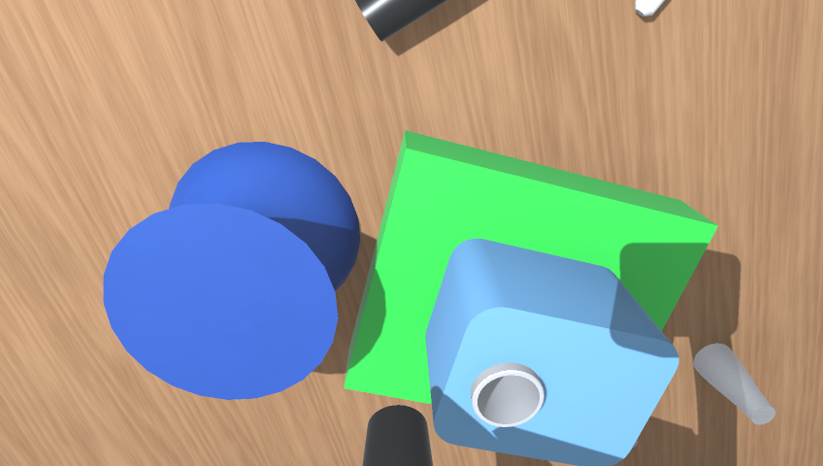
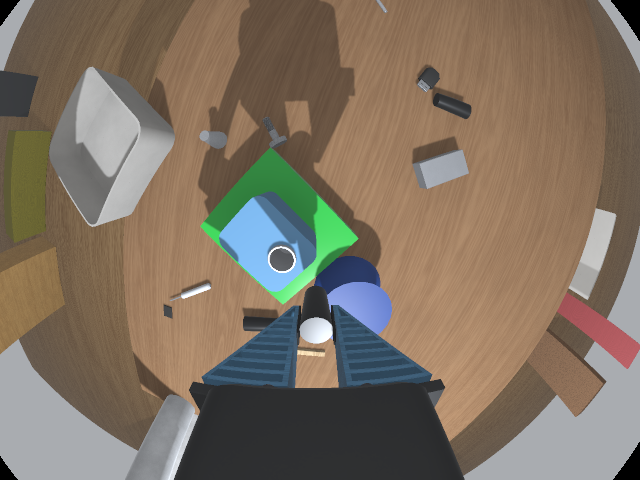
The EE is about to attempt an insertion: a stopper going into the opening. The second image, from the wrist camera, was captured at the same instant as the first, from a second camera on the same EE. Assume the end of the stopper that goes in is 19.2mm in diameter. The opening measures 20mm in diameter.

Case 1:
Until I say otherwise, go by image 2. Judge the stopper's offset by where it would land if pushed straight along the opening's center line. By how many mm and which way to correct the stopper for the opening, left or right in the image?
30.6 mm left

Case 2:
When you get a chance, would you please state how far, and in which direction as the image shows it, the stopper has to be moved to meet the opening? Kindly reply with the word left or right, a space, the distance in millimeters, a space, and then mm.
left 30.6 mm

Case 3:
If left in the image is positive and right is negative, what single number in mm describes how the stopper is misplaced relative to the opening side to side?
-30.6 mm

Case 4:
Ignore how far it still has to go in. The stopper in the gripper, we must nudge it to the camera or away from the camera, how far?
To the camera, 18.7 mm.

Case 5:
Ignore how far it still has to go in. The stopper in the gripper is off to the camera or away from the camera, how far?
Away from the camera, 18.7 mm.
